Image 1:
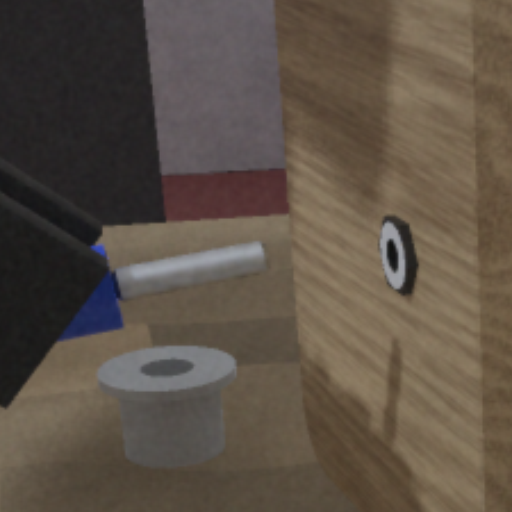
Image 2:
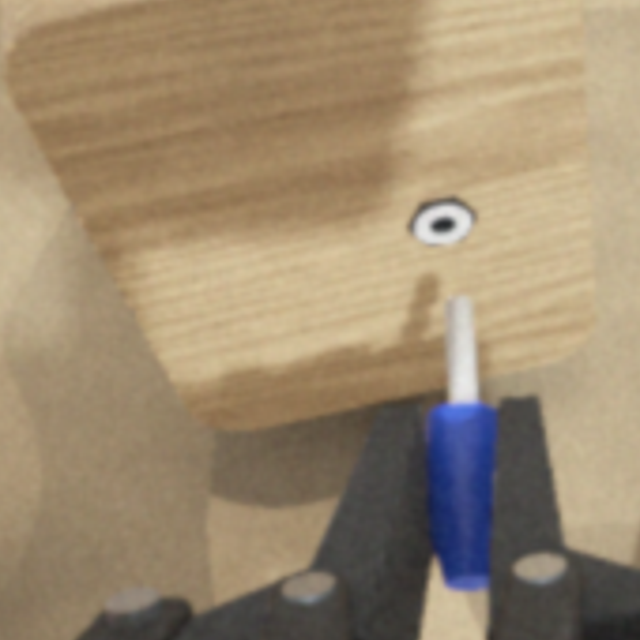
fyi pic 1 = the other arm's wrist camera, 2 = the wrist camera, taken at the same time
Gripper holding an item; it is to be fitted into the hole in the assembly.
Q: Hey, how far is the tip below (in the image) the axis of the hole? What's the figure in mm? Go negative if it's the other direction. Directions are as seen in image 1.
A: -1.9
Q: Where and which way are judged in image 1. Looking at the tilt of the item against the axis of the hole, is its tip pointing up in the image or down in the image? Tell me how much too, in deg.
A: up, 4 degrees
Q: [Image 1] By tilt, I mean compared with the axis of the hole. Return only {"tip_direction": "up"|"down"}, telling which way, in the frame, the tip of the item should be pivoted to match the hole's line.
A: {"tip_direction": "down"}
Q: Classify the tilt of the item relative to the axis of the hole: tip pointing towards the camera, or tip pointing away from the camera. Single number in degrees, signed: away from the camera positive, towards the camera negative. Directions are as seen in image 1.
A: -11
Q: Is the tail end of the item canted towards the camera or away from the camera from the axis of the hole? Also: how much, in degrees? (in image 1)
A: away, 11 degrees
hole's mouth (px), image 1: (392, 255)
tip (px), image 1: (268, 255)
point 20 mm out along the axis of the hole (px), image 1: (233, 276)
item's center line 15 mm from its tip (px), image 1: (140, 281)
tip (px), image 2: (458, 300)
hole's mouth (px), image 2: (443, 225)
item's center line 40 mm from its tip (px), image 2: (470, 578)
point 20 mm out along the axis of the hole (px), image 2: (469, 332)
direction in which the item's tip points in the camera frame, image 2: [-0.08, -0.88, 0.46]
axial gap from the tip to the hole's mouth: 15.6 mm
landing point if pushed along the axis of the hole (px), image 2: (439, 217)
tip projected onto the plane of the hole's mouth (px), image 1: (391, 240)
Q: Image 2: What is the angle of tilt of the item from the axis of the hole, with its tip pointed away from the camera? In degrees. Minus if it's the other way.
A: -7
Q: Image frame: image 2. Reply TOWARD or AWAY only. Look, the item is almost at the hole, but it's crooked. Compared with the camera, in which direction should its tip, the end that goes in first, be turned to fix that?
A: AWAY
